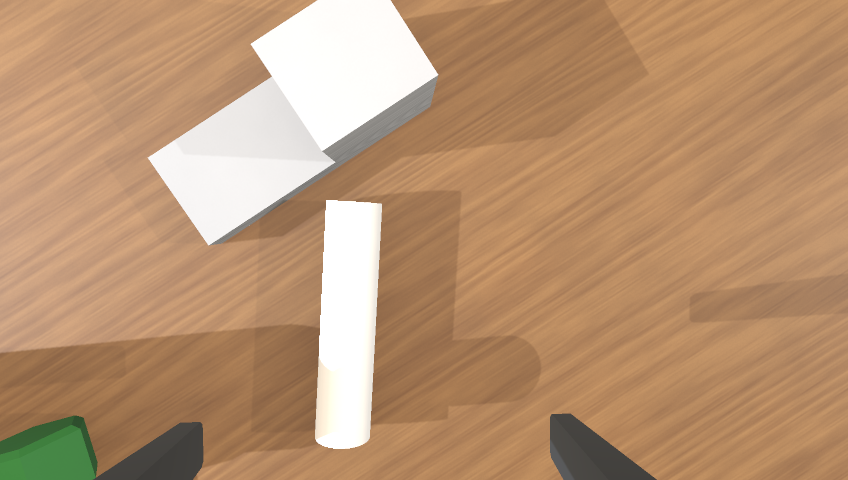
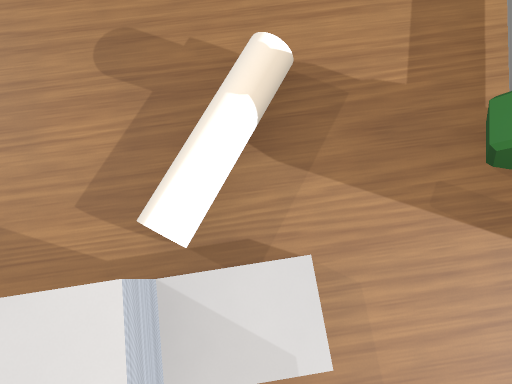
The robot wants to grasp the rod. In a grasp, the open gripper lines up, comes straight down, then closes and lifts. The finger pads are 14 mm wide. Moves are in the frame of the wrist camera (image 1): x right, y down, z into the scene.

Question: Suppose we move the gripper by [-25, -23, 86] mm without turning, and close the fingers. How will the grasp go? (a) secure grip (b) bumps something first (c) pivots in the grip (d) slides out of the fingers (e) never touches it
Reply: d

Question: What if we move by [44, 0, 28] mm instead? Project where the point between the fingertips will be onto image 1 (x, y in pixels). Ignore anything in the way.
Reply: [505, 408]

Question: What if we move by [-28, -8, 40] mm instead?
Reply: [318, 379]

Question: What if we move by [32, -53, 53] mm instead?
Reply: [466, 261]
